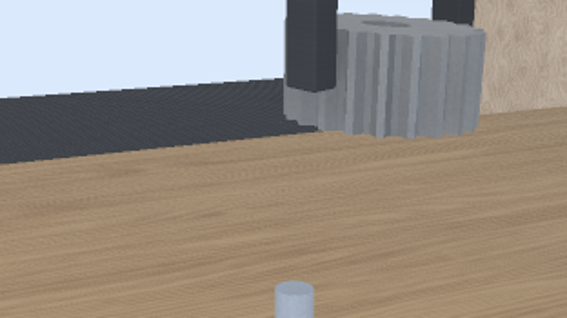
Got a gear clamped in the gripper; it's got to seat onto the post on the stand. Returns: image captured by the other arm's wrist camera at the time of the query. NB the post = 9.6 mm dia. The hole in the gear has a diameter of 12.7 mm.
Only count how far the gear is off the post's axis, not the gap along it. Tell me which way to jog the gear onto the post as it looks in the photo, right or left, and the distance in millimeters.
Left, 21 millimeters
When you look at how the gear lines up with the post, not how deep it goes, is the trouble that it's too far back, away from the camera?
Yes
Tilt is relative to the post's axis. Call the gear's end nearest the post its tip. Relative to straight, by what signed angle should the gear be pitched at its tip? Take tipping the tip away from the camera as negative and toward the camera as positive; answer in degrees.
-3°
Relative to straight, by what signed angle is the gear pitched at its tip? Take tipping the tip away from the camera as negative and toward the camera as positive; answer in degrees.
+3°
